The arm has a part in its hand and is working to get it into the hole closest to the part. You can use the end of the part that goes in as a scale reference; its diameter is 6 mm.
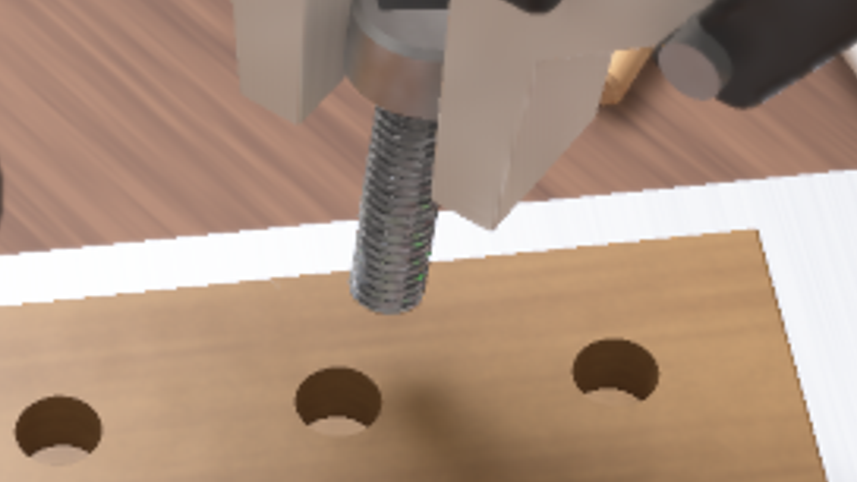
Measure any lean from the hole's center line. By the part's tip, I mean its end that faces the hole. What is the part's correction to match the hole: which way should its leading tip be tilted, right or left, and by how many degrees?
Right, 5 degrees

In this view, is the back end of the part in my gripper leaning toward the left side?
No

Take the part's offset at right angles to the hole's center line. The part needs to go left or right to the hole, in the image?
Left

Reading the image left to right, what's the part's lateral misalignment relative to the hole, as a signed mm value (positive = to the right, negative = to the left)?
+3 mm

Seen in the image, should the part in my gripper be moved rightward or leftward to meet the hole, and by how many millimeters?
Leftward, 3 mm

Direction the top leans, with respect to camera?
Away from the camera.

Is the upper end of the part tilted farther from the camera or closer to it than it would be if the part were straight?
farther

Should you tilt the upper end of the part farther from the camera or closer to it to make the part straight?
closer

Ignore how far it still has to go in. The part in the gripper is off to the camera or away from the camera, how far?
Away from the camera, 5 mm.

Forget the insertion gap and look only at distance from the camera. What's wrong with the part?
Too far from the camera.
